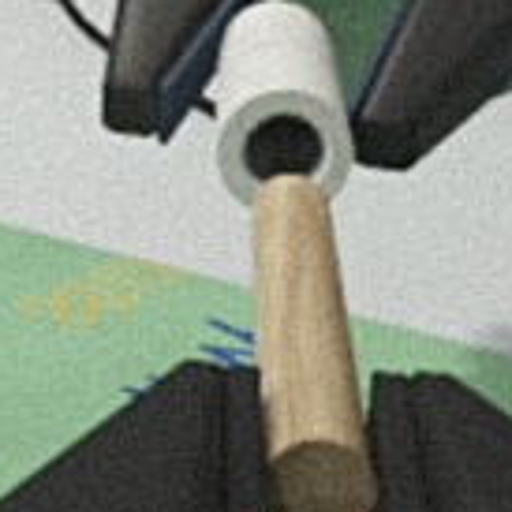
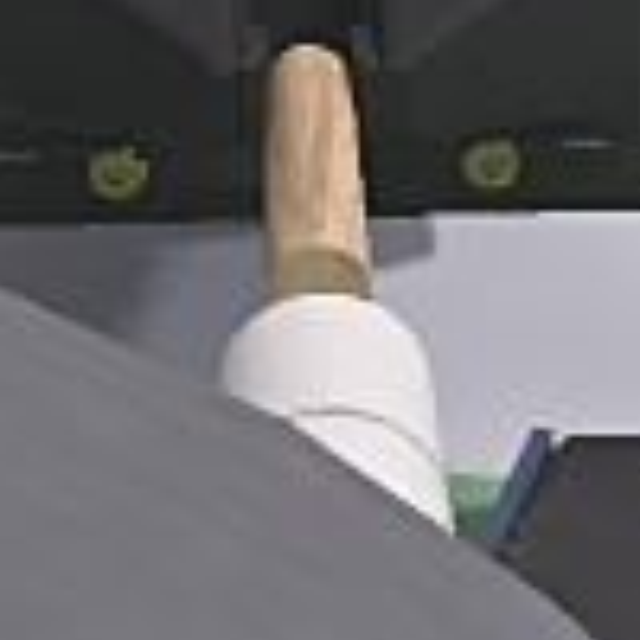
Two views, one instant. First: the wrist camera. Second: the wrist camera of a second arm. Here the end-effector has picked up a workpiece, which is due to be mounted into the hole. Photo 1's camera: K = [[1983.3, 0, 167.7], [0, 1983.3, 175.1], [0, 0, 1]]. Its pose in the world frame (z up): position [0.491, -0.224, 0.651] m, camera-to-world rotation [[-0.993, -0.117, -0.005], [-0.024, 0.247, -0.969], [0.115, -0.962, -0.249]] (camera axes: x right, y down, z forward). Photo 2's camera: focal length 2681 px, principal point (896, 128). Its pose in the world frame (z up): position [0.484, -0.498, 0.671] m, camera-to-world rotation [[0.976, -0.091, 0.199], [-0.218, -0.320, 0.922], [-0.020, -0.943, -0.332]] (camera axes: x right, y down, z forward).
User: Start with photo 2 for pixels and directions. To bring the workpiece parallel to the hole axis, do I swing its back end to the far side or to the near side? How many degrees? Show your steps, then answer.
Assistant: Tip at (318, 295)
30 mm back along its center line: (311, 141)
If it were straight, that would be at (311, 141)
The difference has a component of 0.0 px to the near side
At about 14.73 px/mm, that's 0.0 / 14.73 = 0.0 mm
Its back end leans asin(0.0 / 30) = 0° that way
=> 0 degrees

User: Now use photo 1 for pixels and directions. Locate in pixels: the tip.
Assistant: (290, 213)

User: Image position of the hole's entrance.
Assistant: (284, 154)

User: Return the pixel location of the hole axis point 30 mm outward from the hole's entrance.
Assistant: (297, 288)

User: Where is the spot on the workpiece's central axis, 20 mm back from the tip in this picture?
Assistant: (300, 315)

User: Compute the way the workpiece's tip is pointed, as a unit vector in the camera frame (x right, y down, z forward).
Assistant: [0.03, -0.29, 0.96]

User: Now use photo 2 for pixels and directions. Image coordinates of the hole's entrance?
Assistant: (323, 395)

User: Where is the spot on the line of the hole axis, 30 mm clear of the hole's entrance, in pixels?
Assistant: (315, 210)

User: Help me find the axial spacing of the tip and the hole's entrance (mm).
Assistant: 14.8 mm

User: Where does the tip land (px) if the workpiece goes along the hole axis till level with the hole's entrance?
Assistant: (323, 395)

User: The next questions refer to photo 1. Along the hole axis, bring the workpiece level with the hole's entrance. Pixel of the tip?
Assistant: (284, 154)

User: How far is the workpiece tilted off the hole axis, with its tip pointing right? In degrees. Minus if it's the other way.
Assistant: 0

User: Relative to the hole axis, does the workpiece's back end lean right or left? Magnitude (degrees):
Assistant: 0 degrees
